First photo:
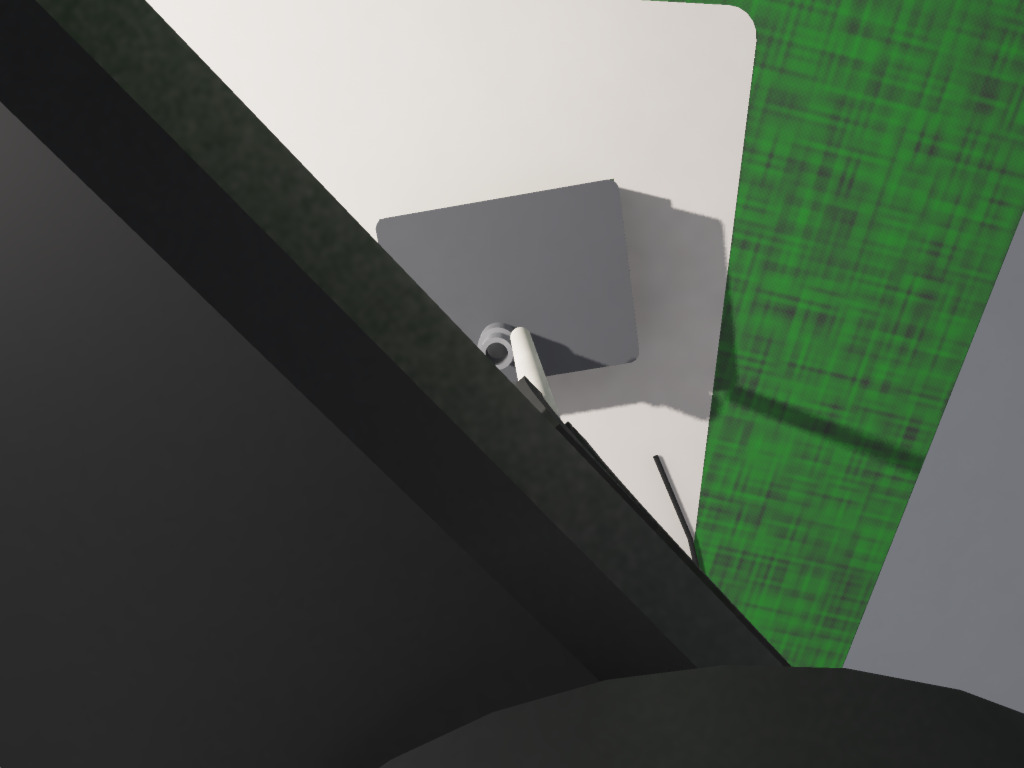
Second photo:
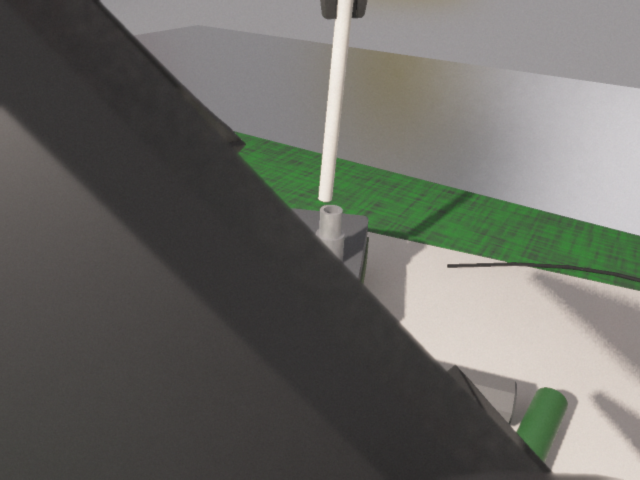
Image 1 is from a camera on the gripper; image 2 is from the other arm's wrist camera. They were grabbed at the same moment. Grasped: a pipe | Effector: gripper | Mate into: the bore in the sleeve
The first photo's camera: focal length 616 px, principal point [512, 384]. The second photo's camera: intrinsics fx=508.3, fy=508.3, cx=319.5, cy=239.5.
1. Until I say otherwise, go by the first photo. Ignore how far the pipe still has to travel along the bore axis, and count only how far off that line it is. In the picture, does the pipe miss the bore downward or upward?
It misses upward in the picture.

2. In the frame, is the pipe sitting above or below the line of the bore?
Above

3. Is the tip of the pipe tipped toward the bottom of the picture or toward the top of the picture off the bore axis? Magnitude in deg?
Up, 3°

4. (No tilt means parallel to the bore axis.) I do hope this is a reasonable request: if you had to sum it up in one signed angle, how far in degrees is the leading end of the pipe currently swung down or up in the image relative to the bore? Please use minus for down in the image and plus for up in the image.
+3°

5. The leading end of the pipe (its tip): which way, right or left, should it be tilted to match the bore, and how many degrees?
Right, 2°

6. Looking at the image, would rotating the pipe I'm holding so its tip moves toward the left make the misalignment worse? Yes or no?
Yes
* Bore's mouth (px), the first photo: [496, 353]
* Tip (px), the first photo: [520, 337]
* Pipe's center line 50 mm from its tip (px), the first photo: [528, 366]
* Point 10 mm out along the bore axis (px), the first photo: [495, 358]
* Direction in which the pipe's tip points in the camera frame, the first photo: [-0.04, -0.26, 0.96]
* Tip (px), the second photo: [325, 198]
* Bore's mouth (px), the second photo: [331, 209]
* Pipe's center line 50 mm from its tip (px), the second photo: [333, 116]
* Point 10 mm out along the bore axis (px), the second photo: [332, 194]
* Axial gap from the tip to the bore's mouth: 2 mm
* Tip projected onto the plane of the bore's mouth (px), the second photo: [325, 201]
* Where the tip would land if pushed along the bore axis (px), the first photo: [520, 336]
